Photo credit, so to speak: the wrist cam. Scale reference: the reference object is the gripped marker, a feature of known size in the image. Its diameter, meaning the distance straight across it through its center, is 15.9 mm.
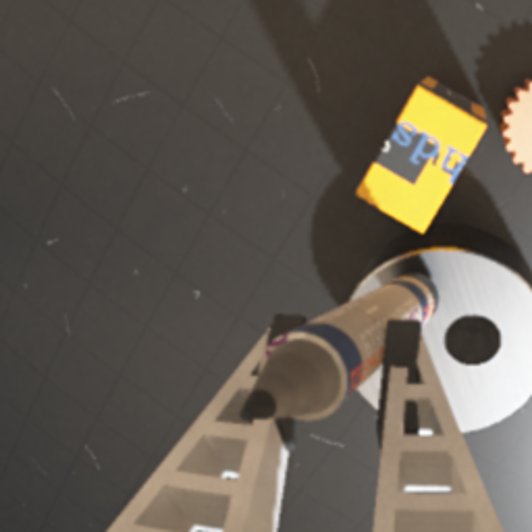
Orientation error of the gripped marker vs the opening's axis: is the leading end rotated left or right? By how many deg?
7 degrees right
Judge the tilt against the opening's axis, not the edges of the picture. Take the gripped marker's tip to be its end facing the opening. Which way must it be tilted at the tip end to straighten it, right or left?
left
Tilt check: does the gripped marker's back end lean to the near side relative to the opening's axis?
yes
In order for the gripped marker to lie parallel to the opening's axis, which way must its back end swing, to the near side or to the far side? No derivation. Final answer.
far side
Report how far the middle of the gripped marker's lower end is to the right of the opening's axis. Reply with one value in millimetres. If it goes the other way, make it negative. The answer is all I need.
-19.6
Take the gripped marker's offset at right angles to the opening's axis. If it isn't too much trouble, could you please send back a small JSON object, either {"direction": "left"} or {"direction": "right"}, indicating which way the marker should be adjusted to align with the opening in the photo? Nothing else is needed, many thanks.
{"direction": "right"}
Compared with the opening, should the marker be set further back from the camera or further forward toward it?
Further back
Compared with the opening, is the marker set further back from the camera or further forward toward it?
Further forward
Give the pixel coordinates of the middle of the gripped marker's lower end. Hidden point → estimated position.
(414, 297)
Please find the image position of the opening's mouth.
(472, 340)
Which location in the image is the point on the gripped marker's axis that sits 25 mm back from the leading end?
(397, 310)
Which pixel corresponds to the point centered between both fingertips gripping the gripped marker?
(349, 334)
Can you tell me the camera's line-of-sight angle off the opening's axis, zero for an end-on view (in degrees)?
24
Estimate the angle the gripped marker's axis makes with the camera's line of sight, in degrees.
13
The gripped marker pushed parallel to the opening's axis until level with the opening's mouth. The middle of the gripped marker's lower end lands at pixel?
(415, 293)
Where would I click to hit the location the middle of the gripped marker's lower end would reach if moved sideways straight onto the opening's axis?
(472, 345)
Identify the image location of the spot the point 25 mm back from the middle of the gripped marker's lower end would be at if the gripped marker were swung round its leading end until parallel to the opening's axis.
(406, 329)
